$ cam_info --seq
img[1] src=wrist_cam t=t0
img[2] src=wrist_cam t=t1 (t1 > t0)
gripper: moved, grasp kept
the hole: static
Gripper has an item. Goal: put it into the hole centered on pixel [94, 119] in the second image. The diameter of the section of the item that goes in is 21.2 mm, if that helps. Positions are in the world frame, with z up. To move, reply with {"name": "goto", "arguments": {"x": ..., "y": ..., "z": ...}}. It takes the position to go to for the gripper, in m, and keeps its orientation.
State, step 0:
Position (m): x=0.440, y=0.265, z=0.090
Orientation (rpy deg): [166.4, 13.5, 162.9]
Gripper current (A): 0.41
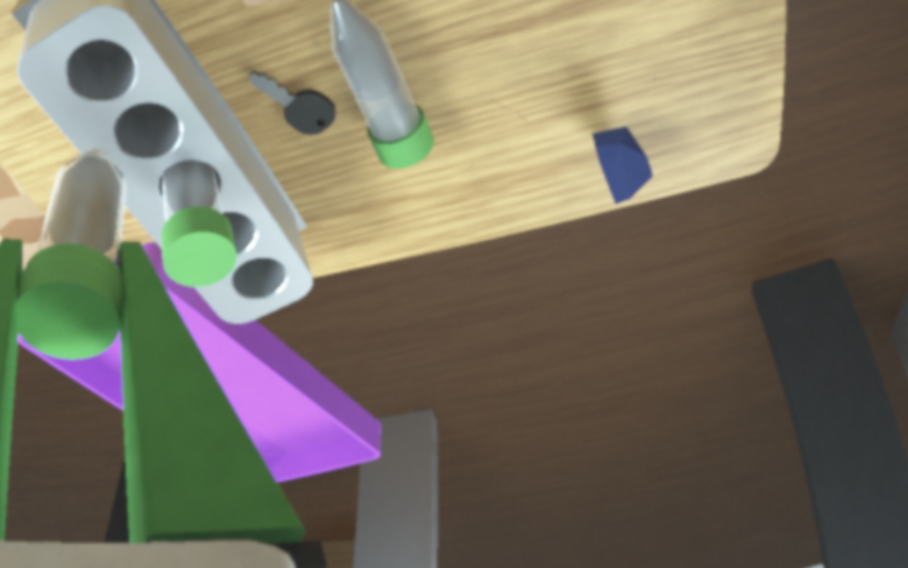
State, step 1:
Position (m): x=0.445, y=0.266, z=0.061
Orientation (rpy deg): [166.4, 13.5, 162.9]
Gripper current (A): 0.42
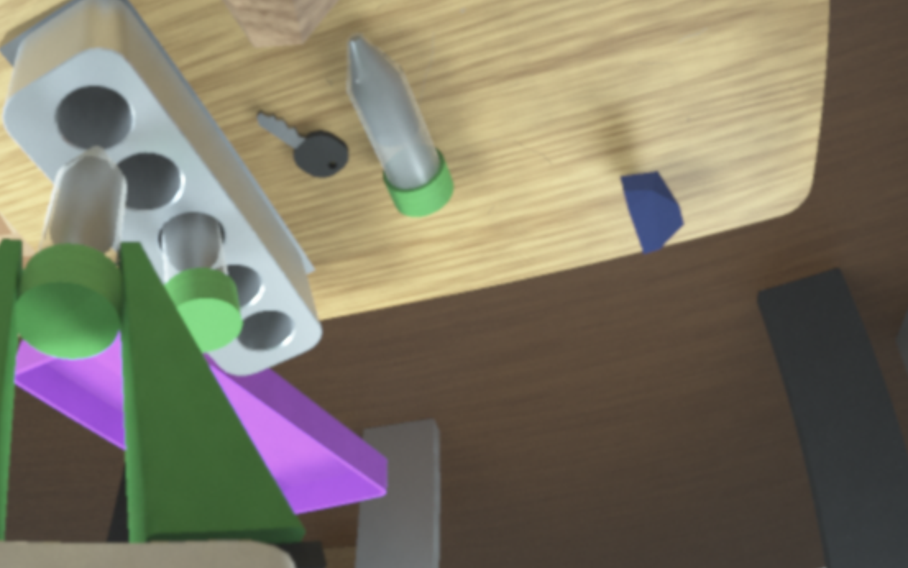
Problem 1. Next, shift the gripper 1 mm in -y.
{"name": "goto", "arguments": {"x": 0.445, "y": 0.265, "z": 0.061}}
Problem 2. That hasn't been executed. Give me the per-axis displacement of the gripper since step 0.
x=0.005, y=0.001, z=-0.029
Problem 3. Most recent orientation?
[166.4, 13.5, 162.9]
